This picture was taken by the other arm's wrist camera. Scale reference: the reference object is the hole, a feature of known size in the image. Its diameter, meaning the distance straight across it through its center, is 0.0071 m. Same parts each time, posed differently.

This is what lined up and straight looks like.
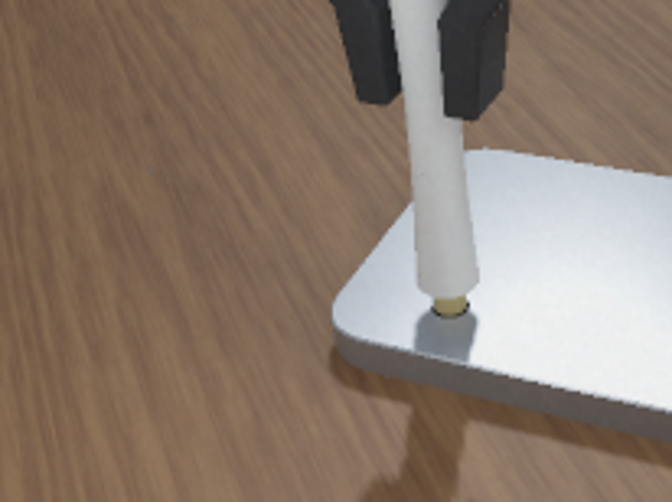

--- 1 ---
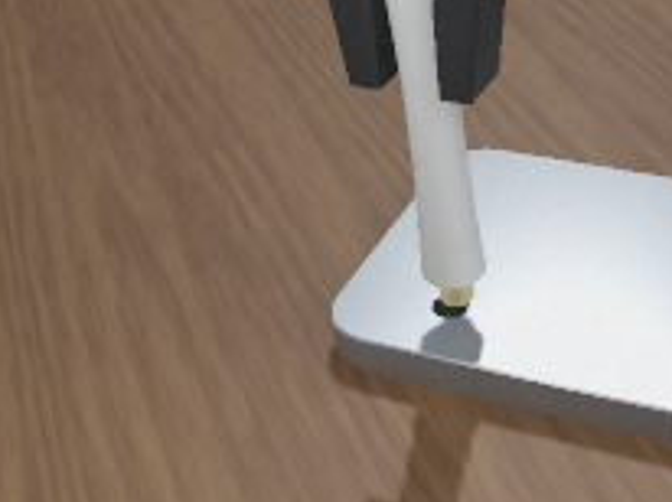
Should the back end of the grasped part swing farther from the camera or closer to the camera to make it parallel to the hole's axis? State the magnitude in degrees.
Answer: closer, 1°
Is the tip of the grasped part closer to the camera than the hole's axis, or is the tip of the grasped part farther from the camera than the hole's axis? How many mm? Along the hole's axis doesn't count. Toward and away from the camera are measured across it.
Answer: closer, 2 mm
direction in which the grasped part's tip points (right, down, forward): [0.09, 0.75, 0.66]

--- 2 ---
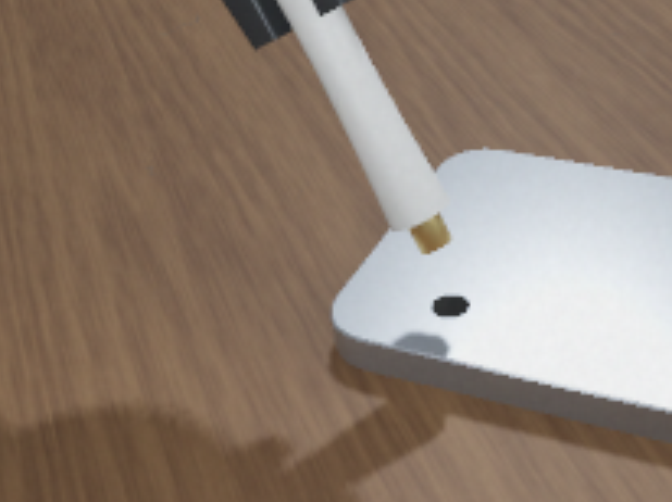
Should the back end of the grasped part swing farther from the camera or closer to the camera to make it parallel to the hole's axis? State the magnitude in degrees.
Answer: closer, 21°
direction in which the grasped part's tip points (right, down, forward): [0.44, 0.83, 0.34]

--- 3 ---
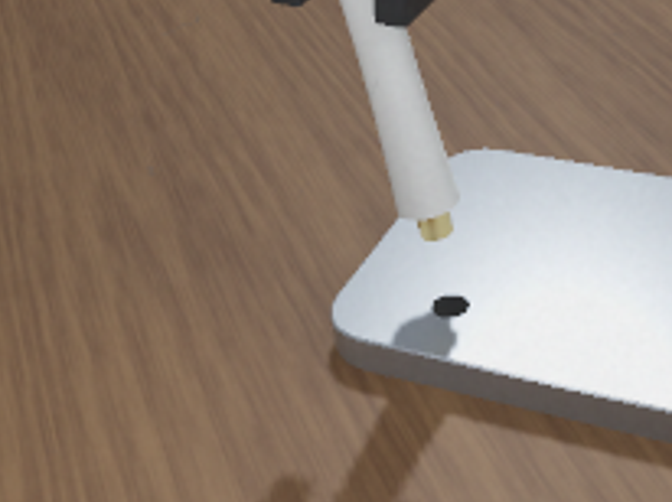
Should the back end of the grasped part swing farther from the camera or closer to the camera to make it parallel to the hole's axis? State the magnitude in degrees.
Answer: closer, 6°
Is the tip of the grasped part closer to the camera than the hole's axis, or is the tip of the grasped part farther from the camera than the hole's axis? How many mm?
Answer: farther, 6 mm
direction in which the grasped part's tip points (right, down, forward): [0.23, 0.77, 0.59]

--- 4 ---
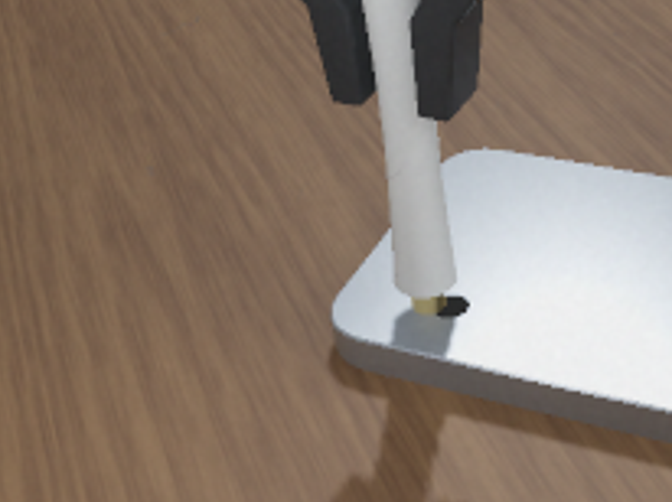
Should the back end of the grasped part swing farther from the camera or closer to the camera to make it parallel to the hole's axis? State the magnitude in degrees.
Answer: 0°
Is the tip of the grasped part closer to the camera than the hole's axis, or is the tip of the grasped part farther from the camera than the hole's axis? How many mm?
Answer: farther, 1 mm
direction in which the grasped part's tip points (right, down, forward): [0.05, 0.74, 0.67]

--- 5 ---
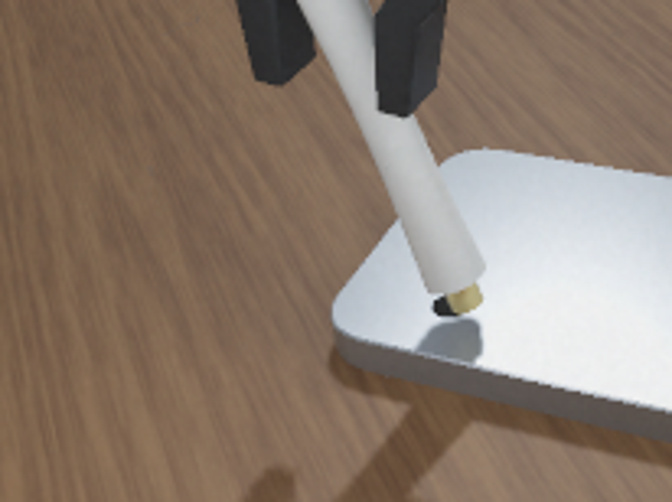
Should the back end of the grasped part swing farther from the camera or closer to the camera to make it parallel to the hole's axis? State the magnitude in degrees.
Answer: closer, 9°
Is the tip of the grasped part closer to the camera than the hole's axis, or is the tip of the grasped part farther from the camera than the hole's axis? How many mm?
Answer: closer, 4 mm
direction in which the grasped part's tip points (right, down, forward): [0.35, 0.77, 0.53]

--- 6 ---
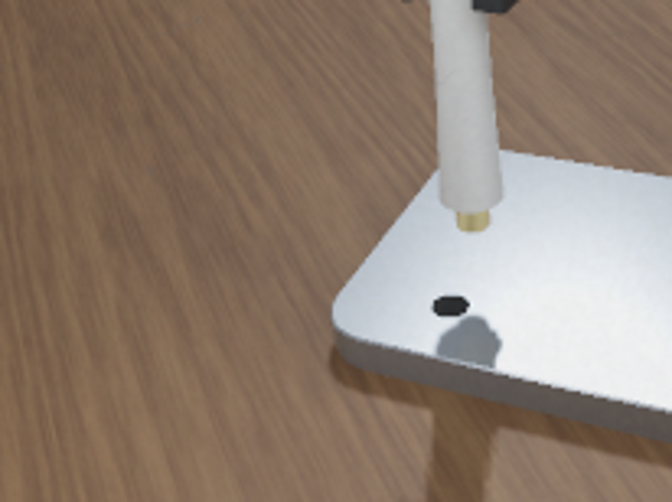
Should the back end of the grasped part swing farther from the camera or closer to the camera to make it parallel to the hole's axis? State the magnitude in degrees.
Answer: 0°
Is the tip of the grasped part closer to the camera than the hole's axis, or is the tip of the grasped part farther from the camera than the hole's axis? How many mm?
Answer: farther, 6 mm
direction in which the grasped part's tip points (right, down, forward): [0.05, 0.74, 0.67]
